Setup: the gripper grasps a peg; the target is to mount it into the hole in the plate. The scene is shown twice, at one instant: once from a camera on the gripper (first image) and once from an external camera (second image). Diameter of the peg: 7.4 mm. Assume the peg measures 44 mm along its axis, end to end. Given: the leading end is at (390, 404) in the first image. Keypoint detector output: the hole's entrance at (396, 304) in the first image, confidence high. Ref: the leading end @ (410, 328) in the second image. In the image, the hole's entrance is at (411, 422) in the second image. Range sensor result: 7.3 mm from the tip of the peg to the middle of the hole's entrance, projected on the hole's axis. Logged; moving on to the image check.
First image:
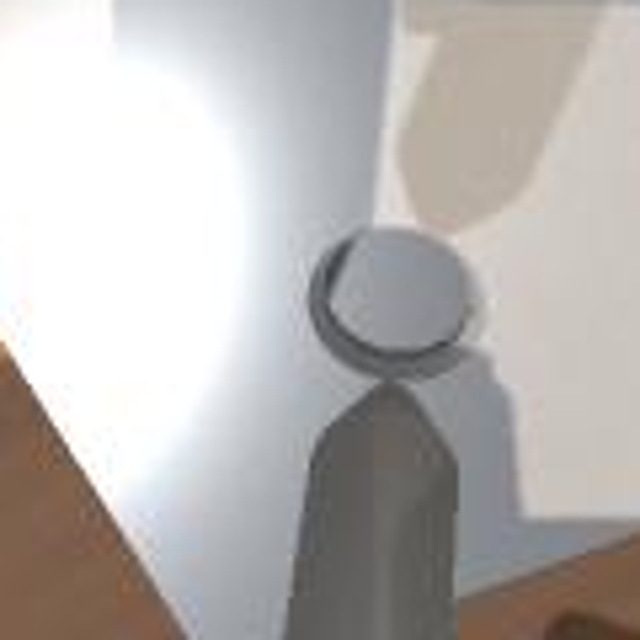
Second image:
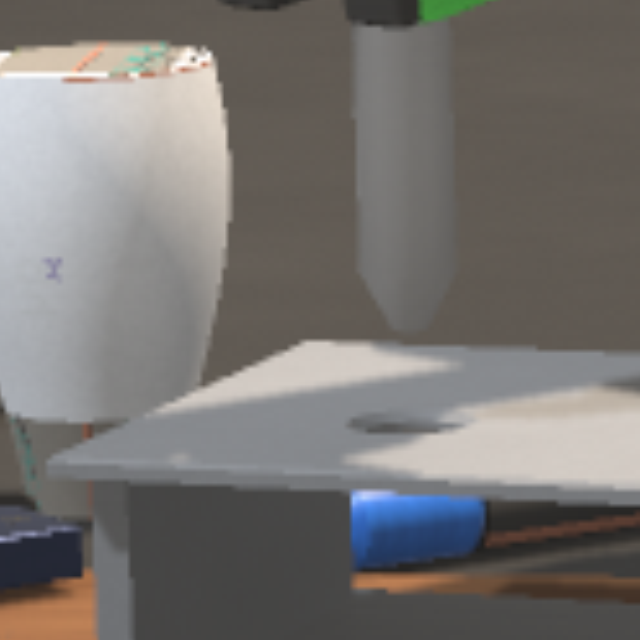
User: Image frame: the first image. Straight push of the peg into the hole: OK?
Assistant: Yes. It's lined up and straight, so slide it straight in.
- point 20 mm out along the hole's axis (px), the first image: (363, 618)
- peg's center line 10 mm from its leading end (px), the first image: (374, 567)
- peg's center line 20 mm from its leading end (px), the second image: (402, 68)
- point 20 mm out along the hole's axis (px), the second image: (403, 163)
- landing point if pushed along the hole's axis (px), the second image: (413, 422)
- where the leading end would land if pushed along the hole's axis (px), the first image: (400, 305)
